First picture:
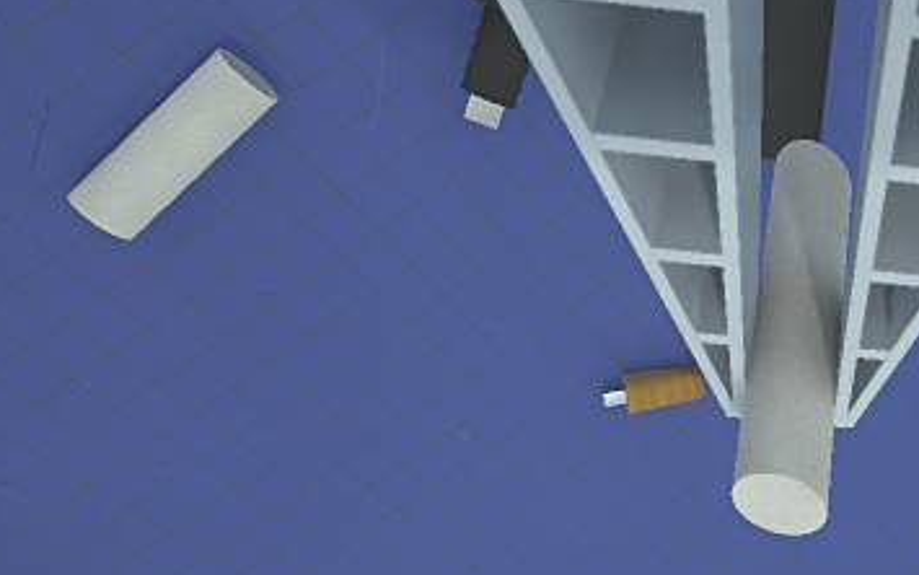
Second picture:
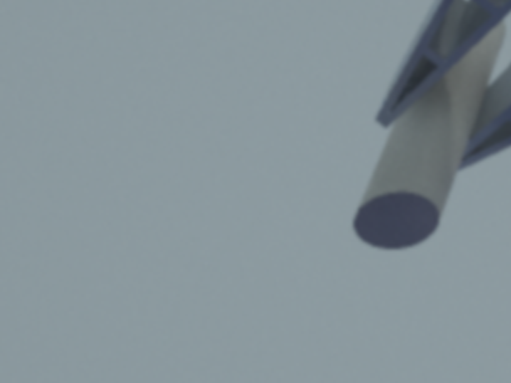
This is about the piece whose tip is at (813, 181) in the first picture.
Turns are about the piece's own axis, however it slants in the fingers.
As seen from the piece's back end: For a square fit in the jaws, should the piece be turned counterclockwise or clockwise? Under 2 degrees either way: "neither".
Clockwise
